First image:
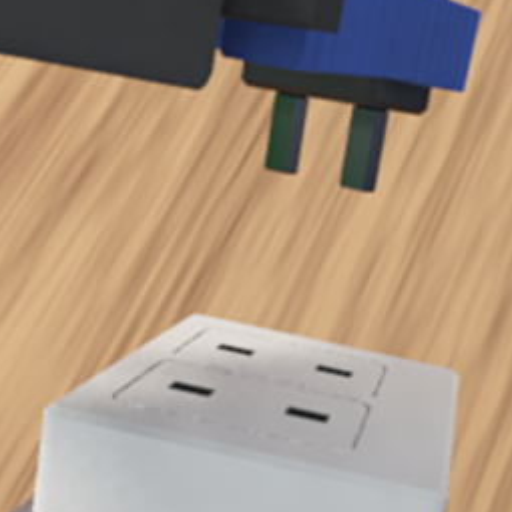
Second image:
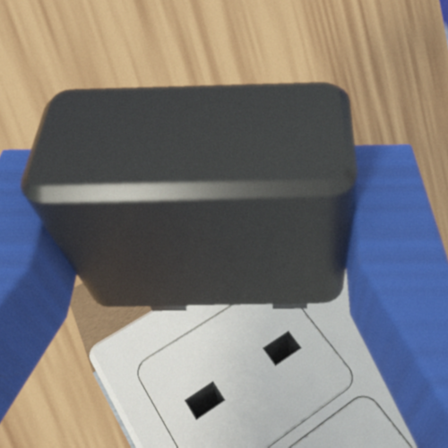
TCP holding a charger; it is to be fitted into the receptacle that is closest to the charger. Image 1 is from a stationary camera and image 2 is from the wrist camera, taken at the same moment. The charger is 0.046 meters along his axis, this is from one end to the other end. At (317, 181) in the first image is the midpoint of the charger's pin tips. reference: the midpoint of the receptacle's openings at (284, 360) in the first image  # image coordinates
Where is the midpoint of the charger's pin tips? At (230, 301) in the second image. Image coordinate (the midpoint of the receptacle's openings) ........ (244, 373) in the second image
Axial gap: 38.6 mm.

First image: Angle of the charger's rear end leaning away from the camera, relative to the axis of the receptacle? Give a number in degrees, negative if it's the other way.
0.6

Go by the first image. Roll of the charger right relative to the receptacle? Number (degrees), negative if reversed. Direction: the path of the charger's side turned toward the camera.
-34.8

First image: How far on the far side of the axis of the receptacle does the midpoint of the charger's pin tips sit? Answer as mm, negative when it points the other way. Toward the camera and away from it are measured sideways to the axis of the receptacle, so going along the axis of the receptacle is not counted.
0
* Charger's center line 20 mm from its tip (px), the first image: (333, 80)
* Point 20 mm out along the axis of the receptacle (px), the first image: (301, 269)
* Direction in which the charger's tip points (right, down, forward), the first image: [-0.17, 0.95, 0.28]
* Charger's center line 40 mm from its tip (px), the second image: (197, 162)
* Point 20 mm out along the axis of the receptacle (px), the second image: (238, 340)
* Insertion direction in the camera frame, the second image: [0.02, 0.58, 0.81]
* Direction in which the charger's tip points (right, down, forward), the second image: [0.04, 0.58, 0.82]
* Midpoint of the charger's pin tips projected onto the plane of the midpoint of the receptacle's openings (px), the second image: (244, 373)
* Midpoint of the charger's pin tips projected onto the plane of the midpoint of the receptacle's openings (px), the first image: (284, 360)
